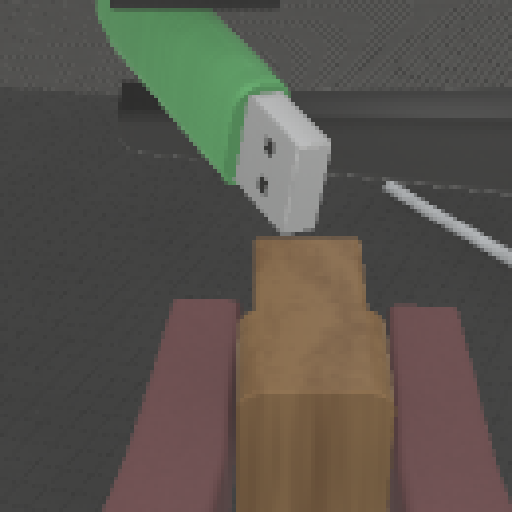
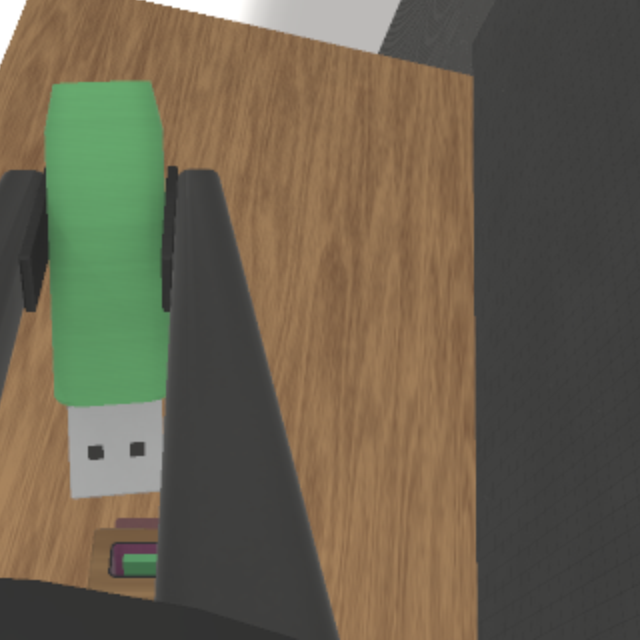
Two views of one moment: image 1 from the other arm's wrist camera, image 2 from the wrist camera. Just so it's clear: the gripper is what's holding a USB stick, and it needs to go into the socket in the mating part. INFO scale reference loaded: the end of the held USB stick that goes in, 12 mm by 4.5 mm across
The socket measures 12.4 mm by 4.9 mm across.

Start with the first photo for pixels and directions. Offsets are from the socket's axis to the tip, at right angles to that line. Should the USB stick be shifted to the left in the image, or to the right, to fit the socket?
It should be shifted to the left.
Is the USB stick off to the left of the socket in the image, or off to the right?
It's off to the right.
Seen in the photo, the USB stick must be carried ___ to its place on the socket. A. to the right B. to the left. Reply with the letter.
B
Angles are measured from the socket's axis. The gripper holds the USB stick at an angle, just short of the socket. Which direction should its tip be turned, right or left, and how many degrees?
Left, 28 degrees
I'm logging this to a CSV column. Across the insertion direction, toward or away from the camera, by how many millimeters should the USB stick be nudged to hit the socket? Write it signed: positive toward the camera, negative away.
-4.8
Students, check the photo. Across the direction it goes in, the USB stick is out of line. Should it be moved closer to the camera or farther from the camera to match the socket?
Farther
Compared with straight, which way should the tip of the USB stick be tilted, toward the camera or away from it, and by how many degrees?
Toward the camera, 4°
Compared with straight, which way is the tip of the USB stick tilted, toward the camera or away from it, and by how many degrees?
Away from the camera, 4°
